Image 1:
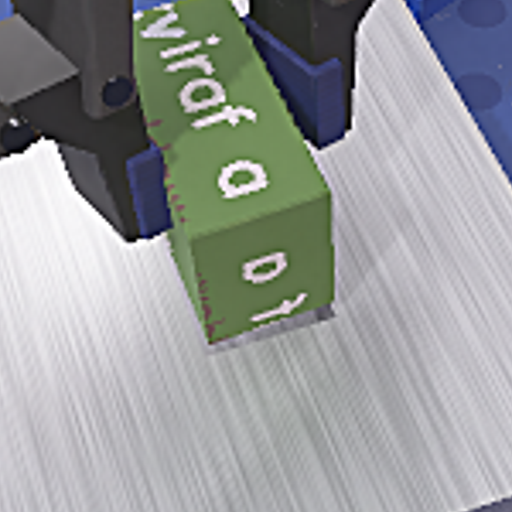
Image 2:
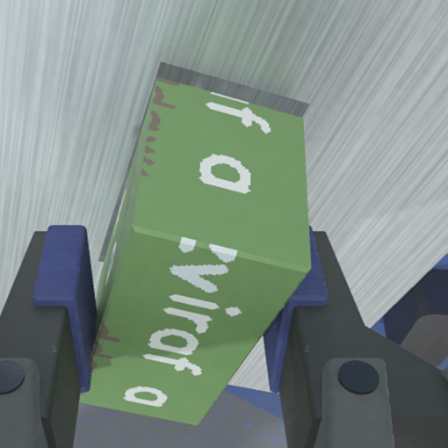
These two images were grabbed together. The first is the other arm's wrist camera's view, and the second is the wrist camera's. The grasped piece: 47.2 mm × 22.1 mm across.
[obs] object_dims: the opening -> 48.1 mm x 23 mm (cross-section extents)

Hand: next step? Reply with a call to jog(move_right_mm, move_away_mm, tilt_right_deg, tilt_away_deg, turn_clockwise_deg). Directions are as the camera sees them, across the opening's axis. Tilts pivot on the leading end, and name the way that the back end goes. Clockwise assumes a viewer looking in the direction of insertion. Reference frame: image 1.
jog(0.1, 0.1, 2, 0, 1)
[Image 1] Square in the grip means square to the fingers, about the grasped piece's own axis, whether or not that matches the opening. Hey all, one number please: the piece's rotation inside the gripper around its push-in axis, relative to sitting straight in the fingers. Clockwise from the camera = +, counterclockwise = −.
15°
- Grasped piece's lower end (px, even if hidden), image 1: (224, 219)
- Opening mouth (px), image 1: (226, 228)
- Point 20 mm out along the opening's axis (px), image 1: (219, 152)
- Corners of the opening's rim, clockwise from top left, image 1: (125, 147), (244, 115), (336, 317), (205, 357)
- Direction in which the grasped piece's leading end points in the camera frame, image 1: [0.04, 0.52, 0.85]
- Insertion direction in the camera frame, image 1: [0.00, 0.53, 0.85]
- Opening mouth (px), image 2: (188, 194)
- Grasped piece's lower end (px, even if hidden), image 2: (186, 205)
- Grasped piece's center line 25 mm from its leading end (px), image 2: (174, 325)
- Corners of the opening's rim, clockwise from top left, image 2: (160, 61), (309, 103), (206, 284), (97, 261)
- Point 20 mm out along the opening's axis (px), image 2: (183, 286)
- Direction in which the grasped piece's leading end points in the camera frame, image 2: [0.08, -0.81, 0.59]
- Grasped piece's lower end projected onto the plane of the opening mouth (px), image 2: (187, 194)
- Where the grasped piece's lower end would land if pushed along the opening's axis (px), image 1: (225, 228)
